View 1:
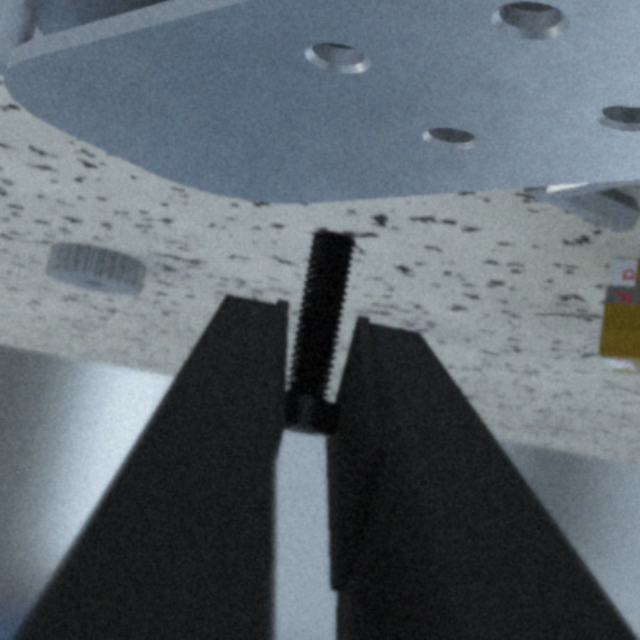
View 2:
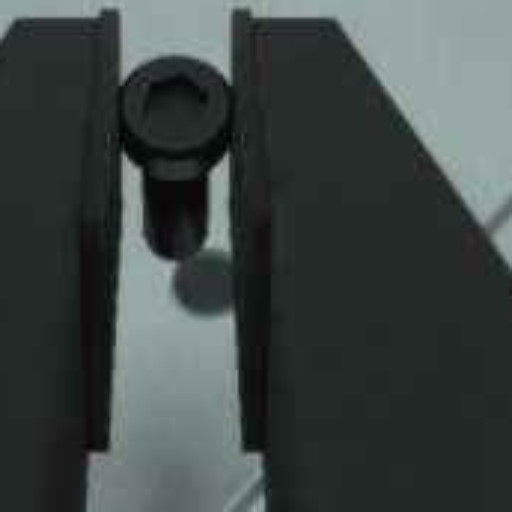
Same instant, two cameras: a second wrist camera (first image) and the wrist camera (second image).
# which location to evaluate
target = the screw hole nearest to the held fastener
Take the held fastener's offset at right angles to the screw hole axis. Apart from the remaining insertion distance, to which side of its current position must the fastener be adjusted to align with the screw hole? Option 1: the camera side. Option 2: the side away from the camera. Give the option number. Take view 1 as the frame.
2

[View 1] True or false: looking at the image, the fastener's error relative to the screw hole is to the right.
True
